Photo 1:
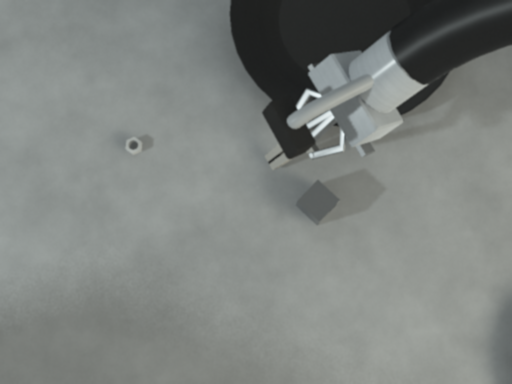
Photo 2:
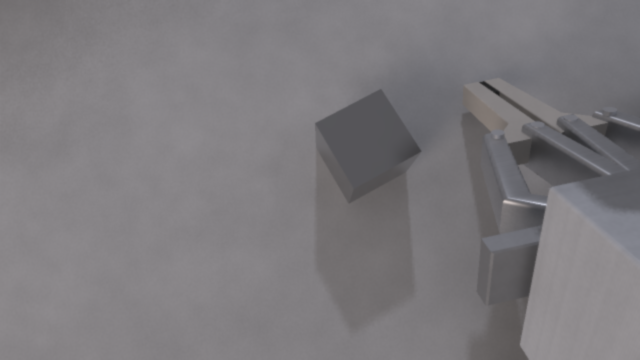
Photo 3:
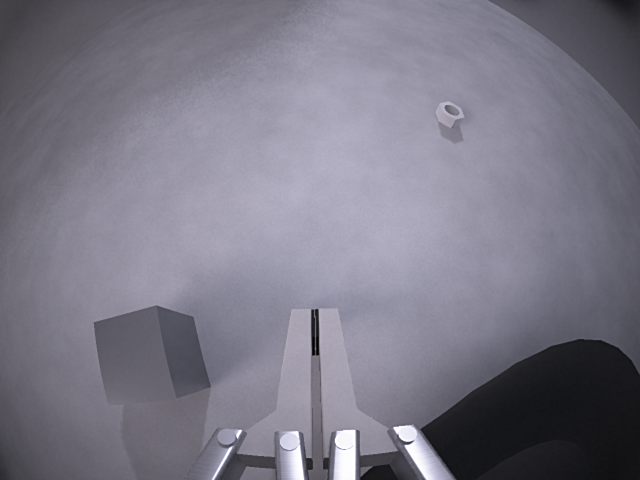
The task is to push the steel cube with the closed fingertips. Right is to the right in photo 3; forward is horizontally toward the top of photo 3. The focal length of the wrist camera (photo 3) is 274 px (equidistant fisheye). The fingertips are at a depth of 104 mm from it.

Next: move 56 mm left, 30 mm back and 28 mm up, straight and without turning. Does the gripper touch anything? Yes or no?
Yes

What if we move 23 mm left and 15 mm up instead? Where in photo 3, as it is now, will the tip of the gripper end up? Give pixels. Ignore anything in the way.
(247, 312)
